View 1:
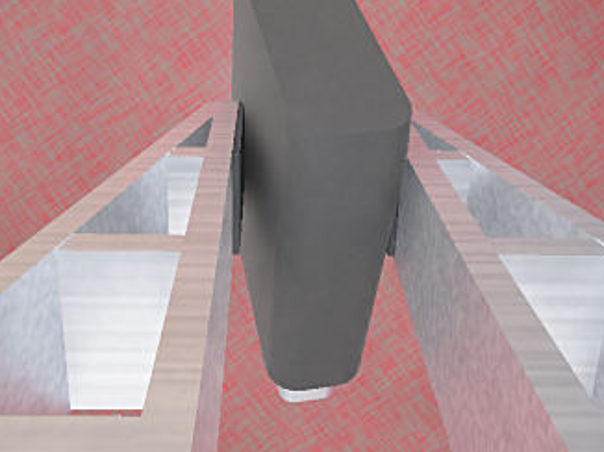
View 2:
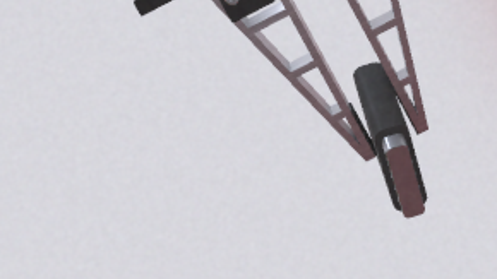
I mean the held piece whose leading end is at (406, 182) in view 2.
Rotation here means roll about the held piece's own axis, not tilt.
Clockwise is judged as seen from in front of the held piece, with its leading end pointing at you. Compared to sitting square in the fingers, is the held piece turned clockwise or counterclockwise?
Clockwise

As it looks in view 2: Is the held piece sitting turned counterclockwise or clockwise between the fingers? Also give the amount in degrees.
Clockwise, 11°

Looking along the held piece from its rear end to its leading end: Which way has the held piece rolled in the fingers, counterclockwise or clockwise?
Counterclockwise

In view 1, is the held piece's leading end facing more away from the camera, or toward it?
Away
